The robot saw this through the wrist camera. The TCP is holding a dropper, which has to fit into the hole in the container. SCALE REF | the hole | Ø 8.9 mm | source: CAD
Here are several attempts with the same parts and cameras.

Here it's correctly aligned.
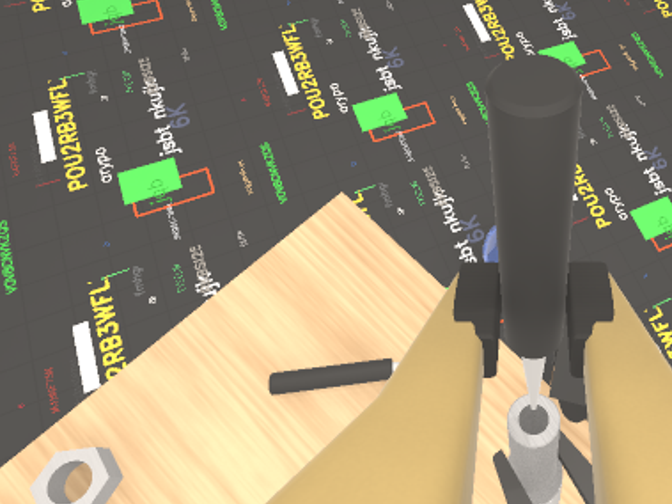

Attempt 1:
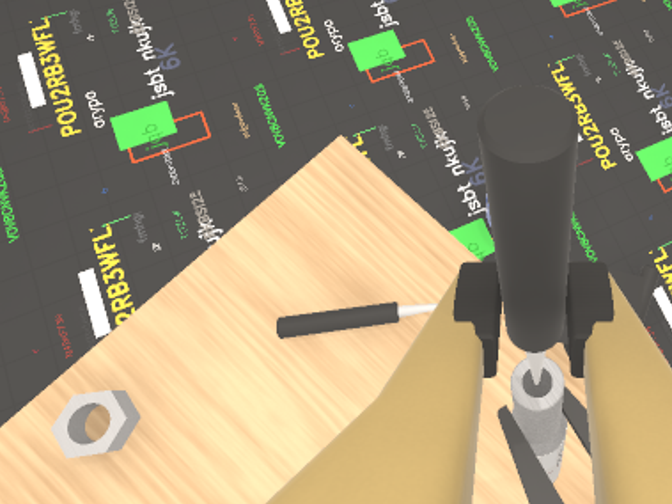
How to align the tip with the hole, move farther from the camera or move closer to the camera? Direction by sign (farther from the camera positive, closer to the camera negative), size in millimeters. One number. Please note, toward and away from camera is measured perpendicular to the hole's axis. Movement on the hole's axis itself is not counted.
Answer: 0
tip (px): (536,382)
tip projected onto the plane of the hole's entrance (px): (536,382)

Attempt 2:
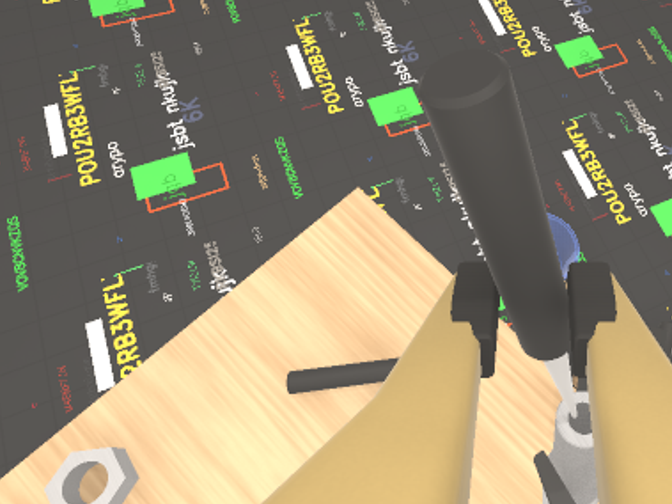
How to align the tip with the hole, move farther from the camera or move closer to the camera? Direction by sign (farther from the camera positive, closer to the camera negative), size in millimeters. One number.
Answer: 1
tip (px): (574,415)
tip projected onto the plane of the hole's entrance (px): (574,418)

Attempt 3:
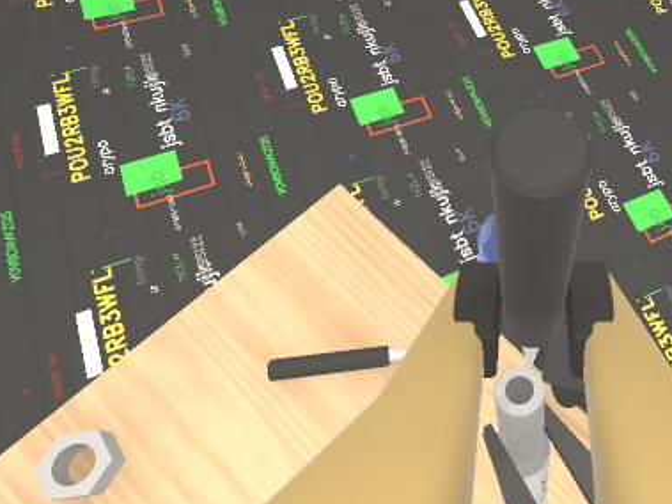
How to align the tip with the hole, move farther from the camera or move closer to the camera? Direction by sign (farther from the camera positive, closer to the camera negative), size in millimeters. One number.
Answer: -3
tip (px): (529,364)
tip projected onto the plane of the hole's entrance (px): (529,381)

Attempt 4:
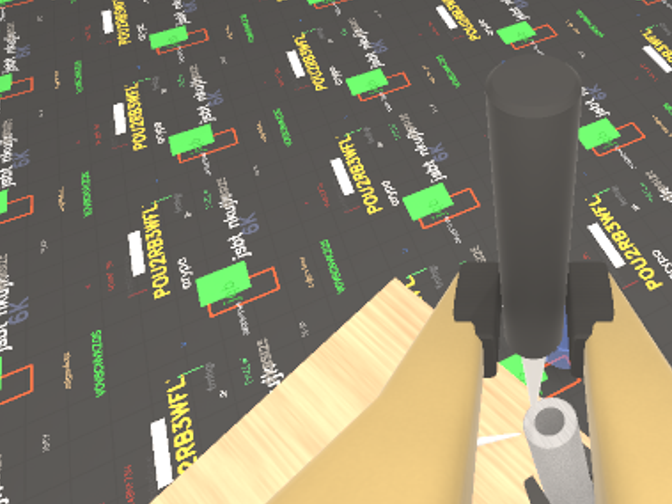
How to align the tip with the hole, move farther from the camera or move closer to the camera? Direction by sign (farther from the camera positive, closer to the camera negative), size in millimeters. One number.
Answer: -1
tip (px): (533,407)
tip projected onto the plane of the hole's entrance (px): (537,421)

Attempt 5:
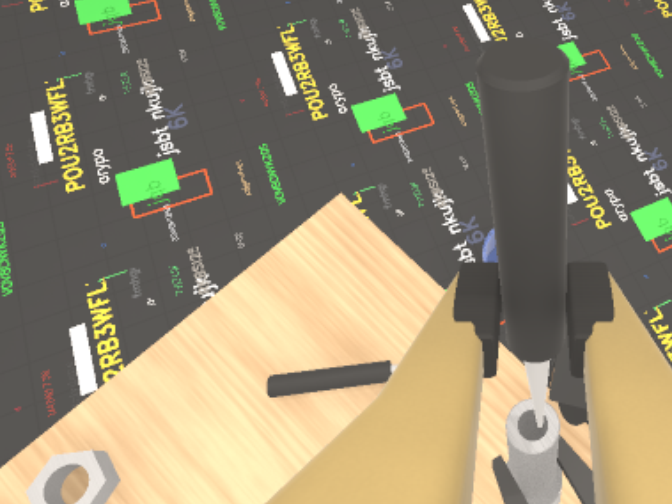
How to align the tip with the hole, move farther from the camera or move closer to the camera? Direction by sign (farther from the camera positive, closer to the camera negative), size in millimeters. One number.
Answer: 3
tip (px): (540,425)
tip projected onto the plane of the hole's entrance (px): (539,435)

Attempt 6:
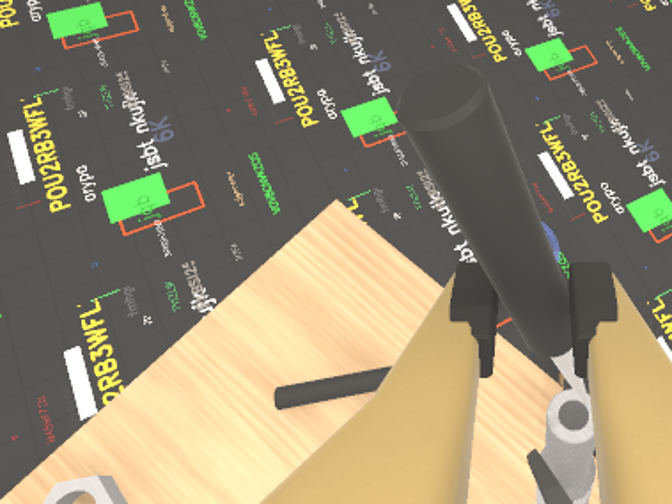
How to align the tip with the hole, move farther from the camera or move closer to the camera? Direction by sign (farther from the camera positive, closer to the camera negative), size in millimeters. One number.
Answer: -1
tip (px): (586,403)
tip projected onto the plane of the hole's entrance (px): (584,414)

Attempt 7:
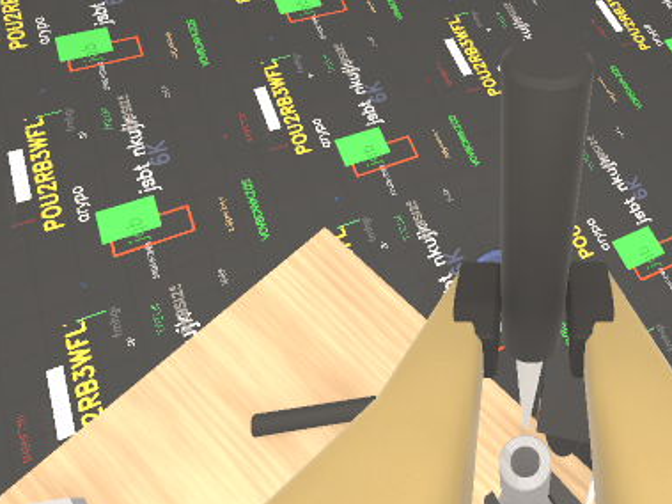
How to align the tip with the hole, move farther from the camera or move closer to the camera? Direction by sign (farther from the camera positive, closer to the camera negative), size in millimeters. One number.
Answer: -3
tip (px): (525,426)
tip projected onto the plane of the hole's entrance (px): (525,452)
